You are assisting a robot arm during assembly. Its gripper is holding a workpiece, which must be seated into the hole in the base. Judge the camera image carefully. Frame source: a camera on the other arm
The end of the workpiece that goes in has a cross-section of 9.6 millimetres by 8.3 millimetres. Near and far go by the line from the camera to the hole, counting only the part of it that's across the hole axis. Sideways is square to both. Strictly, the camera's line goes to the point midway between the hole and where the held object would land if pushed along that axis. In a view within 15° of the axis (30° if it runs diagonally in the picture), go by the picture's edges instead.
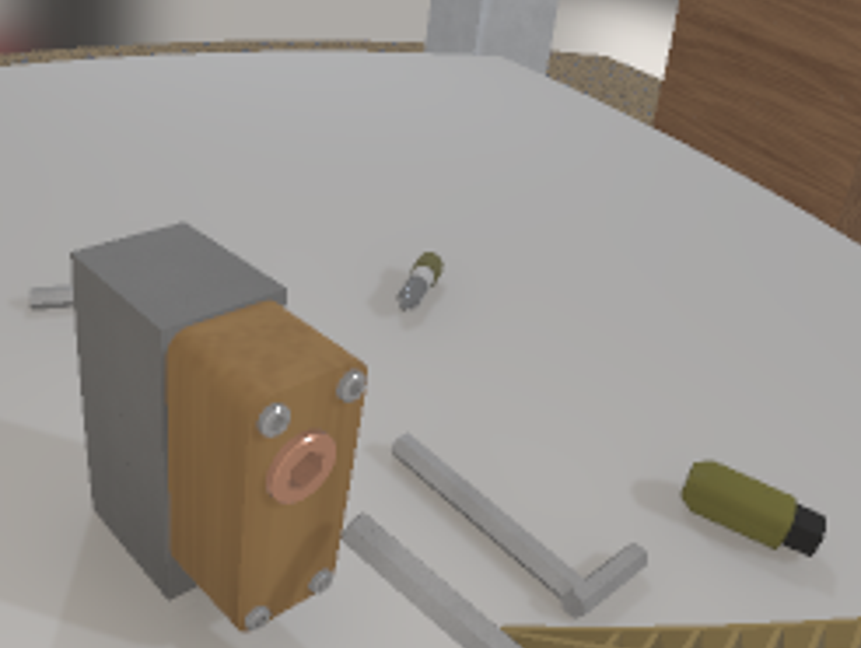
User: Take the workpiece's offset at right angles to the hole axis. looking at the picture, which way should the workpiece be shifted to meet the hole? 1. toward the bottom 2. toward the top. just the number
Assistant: 2
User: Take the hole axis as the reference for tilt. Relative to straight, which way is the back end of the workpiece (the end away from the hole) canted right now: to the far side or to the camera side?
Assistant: Far side
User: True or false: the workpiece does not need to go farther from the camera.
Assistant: True
